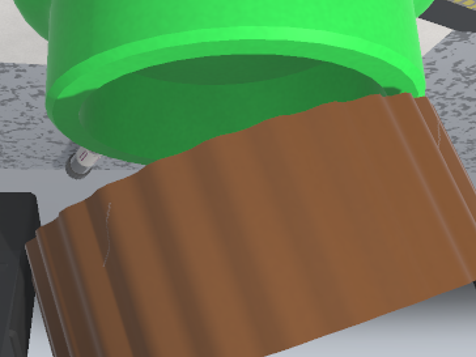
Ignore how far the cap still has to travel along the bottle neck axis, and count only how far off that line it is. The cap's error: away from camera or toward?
Away from the camera.
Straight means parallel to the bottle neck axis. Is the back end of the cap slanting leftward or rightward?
It slants rightward.
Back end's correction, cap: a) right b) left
b
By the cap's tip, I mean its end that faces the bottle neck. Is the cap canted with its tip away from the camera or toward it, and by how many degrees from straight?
Tip toward the camera, 3°
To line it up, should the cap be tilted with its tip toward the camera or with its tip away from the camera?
Tilt it 3° with its tip away from the camera.
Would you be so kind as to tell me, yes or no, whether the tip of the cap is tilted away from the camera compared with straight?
No
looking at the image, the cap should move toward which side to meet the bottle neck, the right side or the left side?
the right side
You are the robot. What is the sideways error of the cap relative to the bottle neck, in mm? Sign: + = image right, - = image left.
-0.8 mm
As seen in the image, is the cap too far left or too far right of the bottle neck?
Too far left
